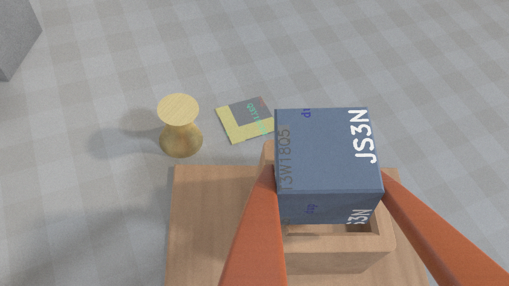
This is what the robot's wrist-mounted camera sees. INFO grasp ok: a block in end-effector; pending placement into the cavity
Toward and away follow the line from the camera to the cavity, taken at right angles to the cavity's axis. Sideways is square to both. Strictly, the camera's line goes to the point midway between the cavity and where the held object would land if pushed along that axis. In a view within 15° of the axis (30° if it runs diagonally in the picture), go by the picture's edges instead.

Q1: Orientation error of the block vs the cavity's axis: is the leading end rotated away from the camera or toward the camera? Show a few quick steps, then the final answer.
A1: Leading end at [317, 184]
20 mm back along its center line: [322, 159]
If it were straight, that would be at [331, 159]
The difference has a component of 4.1 px toward the camera
At about 2.41 px/mm, that's 4.1 / 2.41 = 1.7 mm
Its upper end leans asin(1.7 / 20) = 5° that way, so its leading end points away from the camera
Final answer: away
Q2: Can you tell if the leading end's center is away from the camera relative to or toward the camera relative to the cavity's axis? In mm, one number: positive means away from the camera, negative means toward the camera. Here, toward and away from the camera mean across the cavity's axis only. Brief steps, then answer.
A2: Leading end at [317, 184], cavity at [326, 191]
Gap along the axis ≈ 7.9 mm
Pushed straight in, it lands at [312, 193]
Its miss has a component of 8.9 px toward the camera
Scale that way ≈ 2.14 px/mm
Offset = 8.9 / 2.14 = 4.2 mm
Final answer: -4.2
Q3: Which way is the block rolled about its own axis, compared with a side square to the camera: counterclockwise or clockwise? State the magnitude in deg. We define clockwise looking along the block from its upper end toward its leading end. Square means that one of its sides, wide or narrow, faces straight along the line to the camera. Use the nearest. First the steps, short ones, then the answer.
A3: Across its leading end, its midline runs from [277, 185] to [357, 184]
Square to the camera, that would run from [278, 175] to [357, 194]
So it's rolled about 16° counterclockwise
Final answer: counterclockwise, 16 deg
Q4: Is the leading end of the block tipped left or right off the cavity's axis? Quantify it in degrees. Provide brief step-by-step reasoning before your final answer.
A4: Leading end at [317, 184]
20 mm back along its center line: [322, 159]
If it were straight, that would be at [331, 159]
The difference has a component of 7.2 px left
At about 2.96 px/mm, that's 7.2 / 2.96 = 2.4 mm
Its upper end leans asin(2.4 / 20) = 7° that way, so its leading end points right
Final answer: right, 7 deg
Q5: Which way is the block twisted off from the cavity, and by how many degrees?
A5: Clockwise, 2°
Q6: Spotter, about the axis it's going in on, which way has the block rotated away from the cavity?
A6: Clockwise
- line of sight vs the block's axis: 27 deg
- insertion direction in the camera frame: [-0.11, 0.54, 0.84]
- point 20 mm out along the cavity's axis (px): [340, 167]
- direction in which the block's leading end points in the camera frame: [0.04, 0.53, 0.85]
